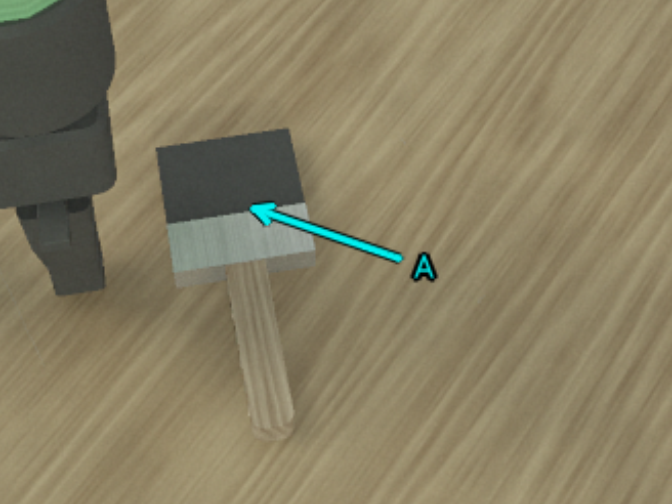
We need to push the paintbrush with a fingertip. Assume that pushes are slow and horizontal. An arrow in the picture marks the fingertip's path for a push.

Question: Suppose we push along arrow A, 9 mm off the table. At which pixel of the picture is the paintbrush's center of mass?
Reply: (241, 248)

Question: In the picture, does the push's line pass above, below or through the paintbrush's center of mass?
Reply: Above it

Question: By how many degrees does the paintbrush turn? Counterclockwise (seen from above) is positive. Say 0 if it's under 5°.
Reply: 15
